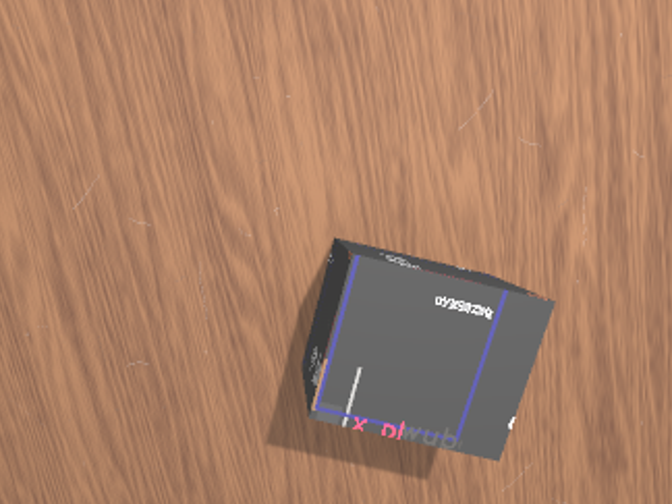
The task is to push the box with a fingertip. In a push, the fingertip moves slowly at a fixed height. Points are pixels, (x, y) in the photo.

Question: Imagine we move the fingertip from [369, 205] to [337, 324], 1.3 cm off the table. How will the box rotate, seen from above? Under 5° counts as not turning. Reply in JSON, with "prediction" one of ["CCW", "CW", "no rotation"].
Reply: {"prediction": "CCW"}
